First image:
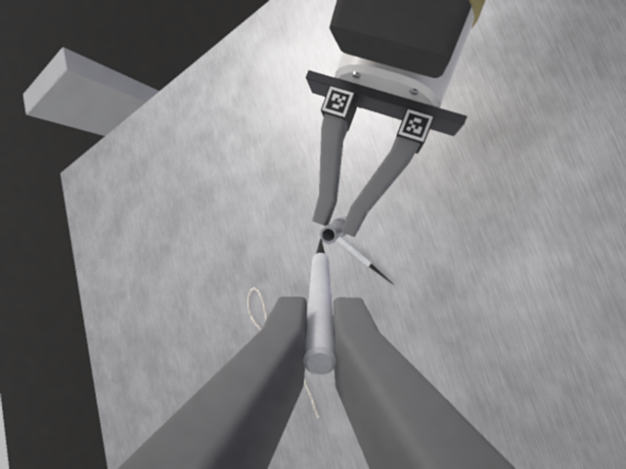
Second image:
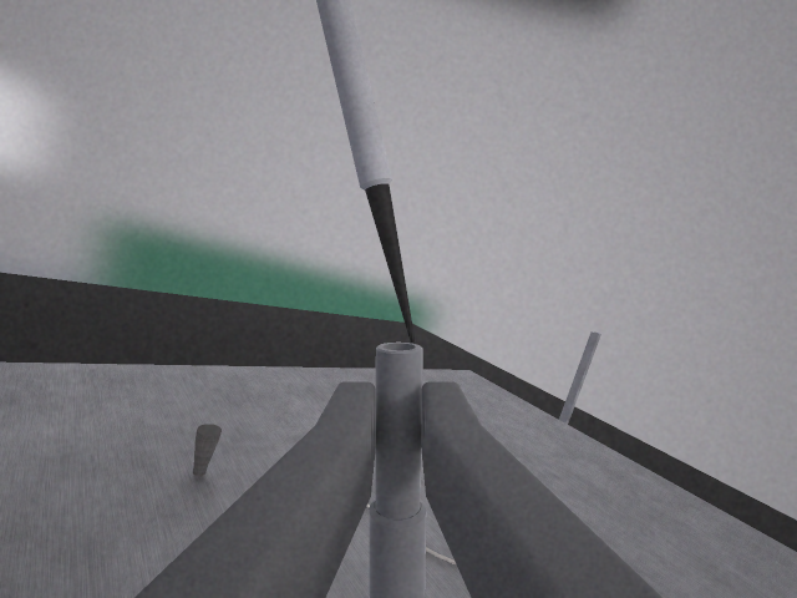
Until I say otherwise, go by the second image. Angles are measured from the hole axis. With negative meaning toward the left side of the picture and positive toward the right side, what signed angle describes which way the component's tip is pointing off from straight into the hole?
+14°
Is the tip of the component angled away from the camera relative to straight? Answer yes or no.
no
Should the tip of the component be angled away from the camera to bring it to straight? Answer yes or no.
yes
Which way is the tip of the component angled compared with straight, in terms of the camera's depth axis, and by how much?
Toward the camera, 2°
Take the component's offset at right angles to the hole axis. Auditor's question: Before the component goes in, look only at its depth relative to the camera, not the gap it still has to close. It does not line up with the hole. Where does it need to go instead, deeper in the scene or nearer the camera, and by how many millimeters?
Nearer the camera, 4 mm
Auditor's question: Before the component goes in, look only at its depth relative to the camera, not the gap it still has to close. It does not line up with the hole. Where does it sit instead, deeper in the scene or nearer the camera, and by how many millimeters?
Deeper in the scene, 4 mm
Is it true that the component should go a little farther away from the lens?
No
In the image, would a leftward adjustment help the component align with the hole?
Yes
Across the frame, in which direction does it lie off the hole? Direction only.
right
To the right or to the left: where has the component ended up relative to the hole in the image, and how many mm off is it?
To the right, 3 mm
